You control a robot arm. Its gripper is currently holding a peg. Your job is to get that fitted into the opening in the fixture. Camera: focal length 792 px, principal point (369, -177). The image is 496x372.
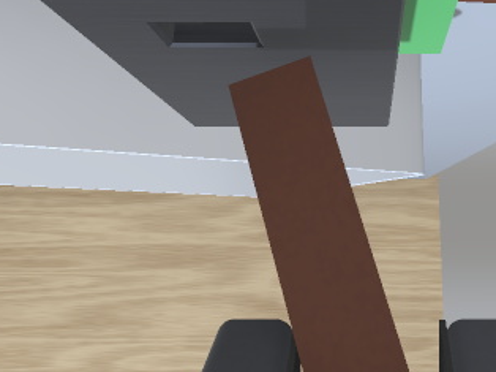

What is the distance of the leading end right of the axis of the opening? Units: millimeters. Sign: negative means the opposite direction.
8.4

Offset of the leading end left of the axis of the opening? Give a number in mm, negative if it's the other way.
-8.4

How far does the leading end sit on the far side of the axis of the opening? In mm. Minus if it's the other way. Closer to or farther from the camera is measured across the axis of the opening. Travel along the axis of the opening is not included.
0.6

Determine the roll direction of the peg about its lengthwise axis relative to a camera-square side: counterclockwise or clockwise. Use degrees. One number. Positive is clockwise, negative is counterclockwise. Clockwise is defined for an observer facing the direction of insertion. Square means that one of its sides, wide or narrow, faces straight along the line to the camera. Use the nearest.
-3

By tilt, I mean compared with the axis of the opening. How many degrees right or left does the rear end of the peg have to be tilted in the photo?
19° left.

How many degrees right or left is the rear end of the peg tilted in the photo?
19° right.

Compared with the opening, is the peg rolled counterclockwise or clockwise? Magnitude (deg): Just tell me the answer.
0°

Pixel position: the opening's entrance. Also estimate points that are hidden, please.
(208, 35)

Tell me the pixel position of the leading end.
(273, 78)

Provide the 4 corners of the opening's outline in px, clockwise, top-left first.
(151, 23), (248, 23), (259, 46), (172, 46)

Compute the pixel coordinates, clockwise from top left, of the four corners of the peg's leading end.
(228, 85), (310, 55), (315, 73), (240, 100)

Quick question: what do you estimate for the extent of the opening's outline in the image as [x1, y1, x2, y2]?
[151, 23, 259, 46]

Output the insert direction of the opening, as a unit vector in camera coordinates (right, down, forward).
[0.00, -0.87, 0.49]

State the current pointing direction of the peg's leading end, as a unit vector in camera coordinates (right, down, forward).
[-0.34, -0.83, 0.45]

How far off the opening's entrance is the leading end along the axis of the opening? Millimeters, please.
4.8 mm

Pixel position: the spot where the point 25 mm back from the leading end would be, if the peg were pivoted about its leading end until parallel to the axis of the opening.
(260, 318)

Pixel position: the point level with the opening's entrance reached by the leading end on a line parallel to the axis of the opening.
(276, 39)
